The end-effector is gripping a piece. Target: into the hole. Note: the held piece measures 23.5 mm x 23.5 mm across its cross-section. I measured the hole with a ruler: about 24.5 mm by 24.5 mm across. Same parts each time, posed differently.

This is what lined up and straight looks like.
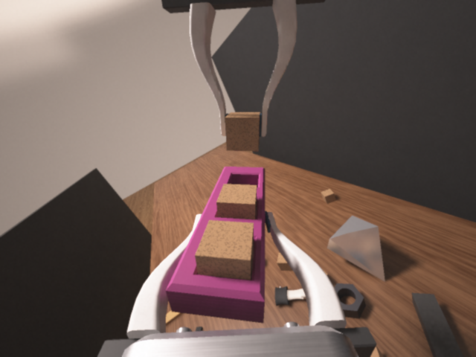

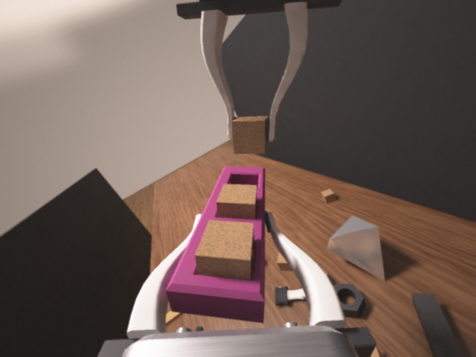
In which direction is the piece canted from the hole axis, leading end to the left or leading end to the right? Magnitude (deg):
2 deg right
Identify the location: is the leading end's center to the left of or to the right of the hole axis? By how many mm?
6 mm right
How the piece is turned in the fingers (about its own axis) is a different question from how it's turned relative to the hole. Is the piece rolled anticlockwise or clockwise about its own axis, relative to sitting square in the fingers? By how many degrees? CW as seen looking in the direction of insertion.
0 deg
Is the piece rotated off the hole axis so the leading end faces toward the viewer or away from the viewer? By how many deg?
3 deg toward
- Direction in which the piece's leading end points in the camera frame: [0.06, 0.92, 0.40]

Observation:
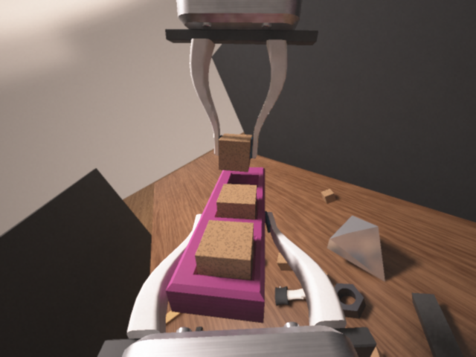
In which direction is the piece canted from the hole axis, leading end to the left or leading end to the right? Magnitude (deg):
3 deg left
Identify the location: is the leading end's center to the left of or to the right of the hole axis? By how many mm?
7 mm left
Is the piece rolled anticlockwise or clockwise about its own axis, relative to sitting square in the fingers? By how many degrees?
0 deg
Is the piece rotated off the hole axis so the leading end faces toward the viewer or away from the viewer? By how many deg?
2 deg toward
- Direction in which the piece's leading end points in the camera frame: [-0.04, 0.91, 0.42]

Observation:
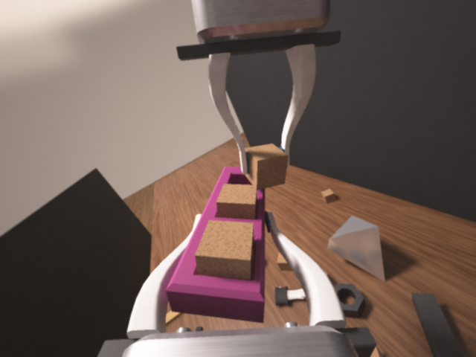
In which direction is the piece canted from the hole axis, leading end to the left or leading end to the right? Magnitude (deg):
0 deg
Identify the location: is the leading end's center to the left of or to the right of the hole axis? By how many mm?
17 mm right
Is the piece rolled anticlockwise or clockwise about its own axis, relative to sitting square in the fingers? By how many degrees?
11 deg anticlockwise
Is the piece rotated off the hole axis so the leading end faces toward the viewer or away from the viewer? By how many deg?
5 deg away
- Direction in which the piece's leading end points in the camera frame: [0.03, 0.85, 0.52]
